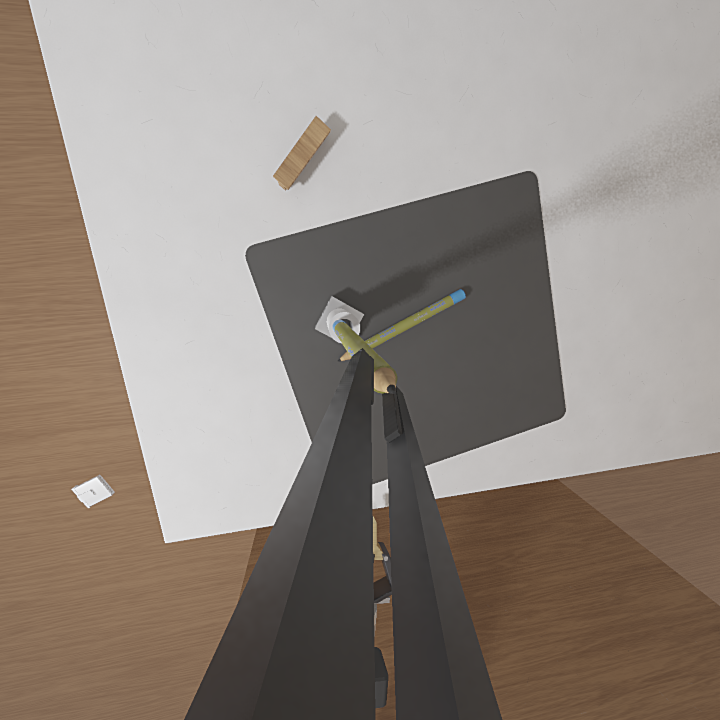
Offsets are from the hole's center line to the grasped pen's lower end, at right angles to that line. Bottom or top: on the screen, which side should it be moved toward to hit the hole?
bottom
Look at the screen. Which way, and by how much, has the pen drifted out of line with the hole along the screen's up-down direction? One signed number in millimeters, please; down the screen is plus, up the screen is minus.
-1.4 mm
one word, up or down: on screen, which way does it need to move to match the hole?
down
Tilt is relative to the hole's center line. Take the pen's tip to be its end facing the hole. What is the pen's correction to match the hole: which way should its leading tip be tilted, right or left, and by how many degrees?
Right, 3 degrees
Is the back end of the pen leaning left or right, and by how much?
Right, 3°
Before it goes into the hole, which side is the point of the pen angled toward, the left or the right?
It's angled toward the left.
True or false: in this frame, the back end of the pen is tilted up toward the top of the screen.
False
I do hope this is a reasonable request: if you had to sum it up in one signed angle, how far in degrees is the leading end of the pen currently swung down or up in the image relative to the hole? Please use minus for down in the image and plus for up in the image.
+2°
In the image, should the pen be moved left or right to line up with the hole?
Right
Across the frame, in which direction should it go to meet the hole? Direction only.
right
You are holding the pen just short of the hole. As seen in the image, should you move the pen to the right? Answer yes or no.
Yes
